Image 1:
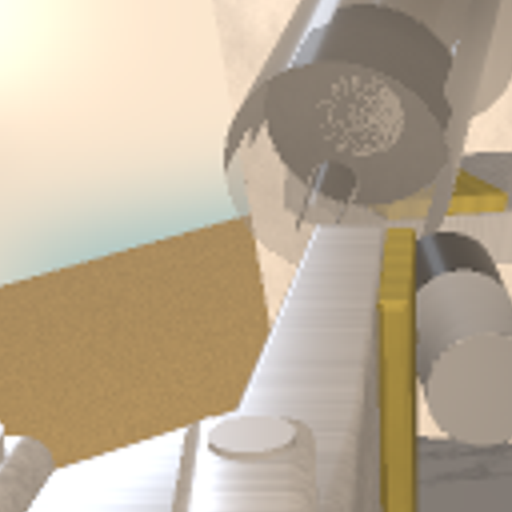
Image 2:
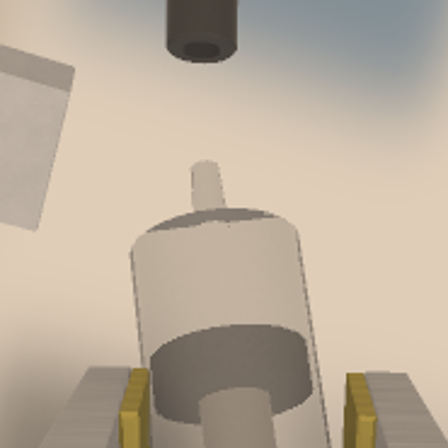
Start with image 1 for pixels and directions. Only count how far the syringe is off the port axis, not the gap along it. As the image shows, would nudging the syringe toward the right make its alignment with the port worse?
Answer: No
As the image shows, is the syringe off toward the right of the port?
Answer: No
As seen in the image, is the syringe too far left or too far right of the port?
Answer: Too far left
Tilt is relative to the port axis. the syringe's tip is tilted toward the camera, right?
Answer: no
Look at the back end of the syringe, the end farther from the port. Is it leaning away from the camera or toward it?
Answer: Toward it
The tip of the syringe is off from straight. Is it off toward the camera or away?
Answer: away
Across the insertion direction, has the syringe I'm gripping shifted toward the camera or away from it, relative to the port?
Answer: It has shifted toward the camera.
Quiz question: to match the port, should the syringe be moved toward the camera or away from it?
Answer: Away from it
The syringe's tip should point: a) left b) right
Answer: b
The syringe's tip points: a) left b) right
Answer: a
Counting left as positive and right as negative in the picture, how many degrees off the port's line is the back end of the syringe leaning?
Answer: -15°
